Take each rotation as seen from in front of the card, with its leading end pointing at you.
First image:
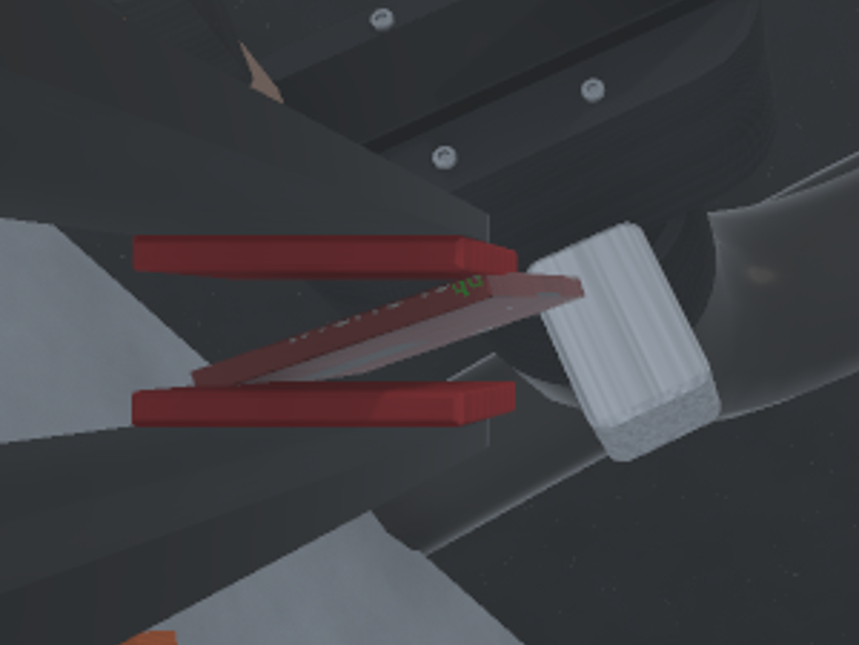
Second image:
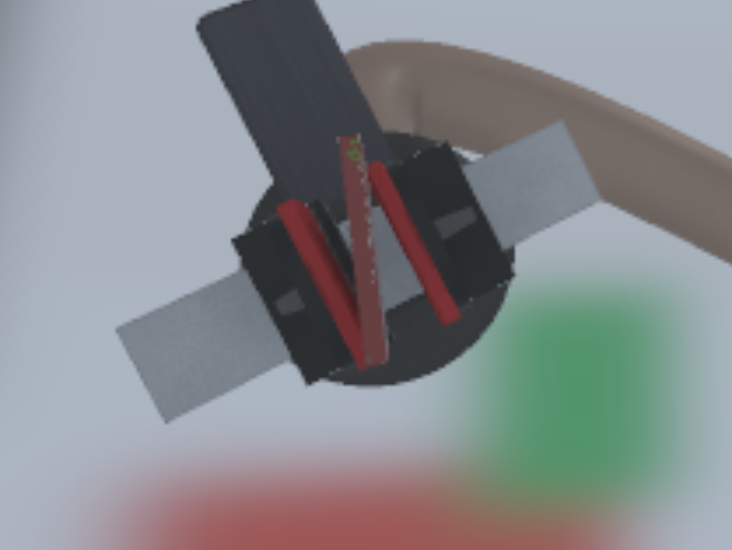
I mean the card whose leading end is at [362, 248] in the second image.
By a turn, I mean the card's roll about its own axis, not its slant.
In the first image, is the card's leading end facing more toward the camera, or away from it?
away

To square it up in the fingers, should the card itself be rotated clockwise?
no

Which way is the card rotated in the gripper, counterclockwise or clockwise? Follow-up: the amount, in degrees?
clockwise, 19°
